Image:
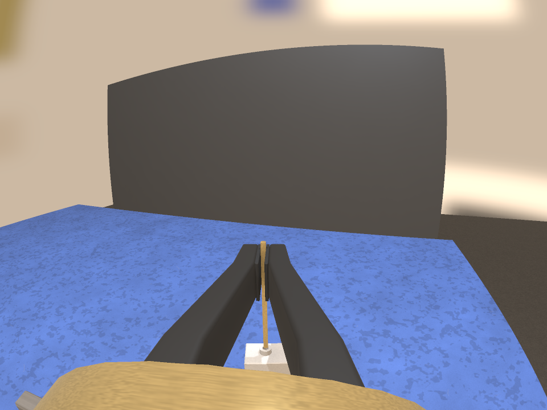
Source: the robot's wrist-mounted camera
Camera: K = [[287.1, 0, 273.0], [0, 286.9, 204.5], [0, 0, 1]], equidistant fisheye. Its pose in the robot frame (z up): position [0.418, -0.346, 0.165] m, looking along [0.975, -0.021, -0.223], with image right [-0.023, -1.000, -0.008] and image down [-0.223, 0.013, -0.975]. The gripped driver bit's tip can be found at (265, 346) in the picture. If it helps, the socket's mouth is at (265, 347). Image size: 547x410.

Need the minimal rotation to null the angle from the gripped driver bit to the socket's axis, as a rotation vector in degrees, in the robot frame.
[0, 0, 0]
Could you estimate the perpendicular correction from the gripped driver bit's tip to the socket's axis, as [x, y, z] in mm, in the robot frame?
[2.1, 0.3, 0.0]
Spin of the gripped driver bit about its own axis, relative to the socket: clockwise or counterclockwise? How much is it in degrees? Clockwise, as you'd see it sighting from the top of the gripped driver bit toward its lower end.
Can't tell exactly from this view: somewhere between 16 deg clockwise and 57 deg counterclockwise. A closer look or another angle would help.
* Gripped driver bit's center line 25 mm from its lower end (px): (264, 315)
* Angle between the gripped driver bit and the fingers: 90 deg
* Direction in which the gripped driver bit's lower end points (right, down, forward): [0.01, 0.97, 0.22]
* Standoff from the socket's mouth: 2.5 mm
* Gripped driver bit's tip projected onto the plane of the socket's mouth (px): (265, 349)
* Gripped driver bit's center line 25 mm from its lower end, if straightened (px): (264, 315)
